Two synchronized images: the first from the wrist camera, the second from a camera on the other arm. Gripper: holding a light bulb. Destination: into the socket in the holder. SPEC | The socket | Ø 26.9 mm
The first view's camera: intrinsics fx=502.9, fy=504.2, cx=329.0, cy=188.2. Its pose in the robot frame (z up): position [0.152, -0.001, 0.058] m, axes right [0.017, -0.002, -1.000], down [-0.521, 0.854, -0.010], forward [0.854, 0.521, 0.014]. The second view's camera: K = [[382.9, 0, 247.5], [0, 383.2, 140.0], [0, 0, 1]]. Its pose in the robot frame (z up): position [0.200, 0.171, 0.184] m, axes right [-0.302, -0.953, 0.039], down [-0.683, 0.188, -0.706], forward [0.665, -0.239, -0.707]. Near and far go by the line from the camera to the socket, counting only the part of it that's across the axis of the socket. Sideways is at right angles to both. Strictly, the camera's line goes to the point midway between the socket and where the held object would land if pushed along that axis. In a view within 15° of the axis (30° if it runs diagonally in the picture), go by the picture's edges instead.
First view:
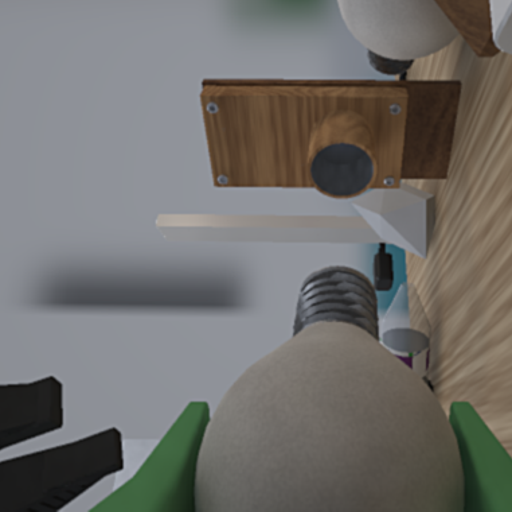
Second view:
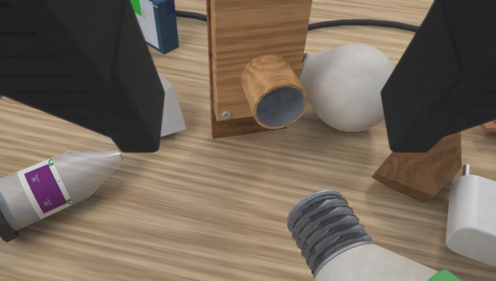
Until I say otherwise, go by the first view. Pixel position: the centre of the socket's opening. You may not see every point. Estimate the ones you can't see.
(342, 170)
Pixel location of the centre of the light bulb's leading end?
(337, 295)
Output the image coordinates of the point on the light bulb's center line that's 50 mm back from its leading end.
(331, 432)
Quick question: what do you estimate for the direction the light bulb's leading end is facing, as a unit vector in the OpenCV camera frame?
[0.05, -0.48, 0.88]
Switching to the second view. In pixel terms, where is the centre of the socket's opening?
(280, 107)
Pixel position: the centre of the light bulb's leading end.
(314, 209)
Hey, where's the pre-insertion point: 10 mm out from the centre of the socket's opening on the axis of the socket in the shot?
(286, 120)
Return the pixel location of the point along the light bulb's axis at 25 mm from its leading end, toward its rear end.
(346, 263)
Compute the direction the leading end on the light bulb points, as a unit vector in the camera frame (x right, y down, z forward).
[-0.35, -0.65, 0.67]
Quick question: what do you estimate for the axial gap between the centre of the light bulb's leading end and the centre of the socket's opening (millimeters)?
64.8 mm
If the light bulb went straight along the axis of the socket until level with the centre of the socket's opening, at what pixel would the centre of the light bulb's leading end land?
(268, 107)
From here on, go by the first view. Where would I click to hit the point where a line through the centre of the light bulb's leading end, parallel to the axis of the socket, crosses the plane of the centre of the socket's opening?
(338, 183)
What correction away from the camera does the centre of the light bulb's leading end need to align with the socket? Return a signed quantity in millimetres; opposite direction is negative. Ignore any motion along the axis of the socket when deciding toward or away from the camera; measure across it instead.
-6.7
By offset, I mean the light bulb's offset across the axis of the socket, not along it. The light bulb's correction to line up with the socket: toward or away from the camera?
Toward
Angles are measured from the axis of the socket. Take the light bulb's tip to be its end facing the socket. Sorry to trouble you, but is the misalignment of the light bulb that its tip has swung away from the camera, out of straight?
Yes
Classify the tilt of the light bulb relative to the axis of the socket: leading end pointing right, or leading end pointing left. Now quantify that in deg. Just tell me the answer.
Right, 2°
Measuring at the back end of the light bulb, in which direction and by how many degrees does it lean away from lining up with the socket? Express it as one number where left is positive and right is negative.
+2°
